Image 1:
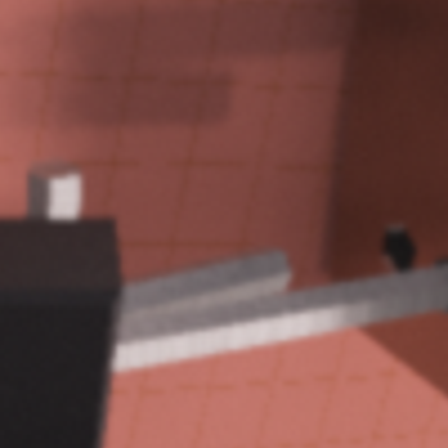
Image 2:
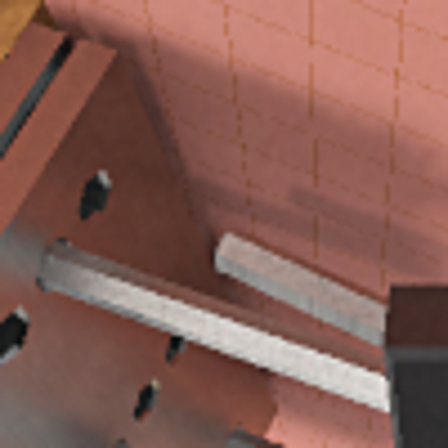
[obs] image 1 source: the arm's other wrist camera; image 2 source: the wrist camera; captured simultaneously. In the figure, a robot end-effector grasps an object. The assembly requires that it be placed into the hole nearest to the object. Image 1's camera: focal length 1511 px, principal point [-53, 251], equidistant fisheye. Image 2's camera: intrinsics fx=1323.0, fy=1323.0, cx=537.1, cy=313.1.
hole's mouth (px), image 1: [398, 252]
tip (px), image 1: [278, 267]
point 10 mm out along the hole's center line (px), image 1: [332, 263]
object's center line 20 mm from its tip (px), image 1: [135, 301]
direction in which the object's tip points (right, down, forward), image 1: [0.89, -0.18, 0.41]
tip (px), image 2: [225, 247]
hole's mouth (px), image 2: [94, 198]
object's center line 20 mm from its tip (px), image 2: [366, 314]
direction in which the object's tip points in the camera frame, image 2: [-0.89, -0.41, 0.19]
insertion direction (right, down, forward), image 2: [-0.94, -0.33, 0.14]
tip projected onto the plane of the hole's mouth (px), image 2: [96, 202]
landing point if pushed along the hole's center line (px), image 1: [400, 247]

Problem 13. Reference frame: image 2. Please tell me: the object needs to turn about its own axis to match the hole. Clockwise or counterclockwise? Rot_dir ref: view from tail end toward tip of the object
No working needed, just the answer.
counterclockwise

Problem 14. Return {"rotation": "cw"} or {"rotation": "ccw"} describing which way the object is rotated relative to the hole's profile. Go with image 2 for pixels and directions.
{"rotation": "cw"}

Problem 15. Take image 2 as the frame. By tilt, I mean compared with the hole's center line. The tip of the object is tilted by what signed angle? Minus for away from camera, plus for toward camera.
-3°

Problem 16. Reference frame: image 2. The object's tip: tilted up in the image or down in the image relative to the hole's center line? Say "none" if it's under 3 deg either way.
up
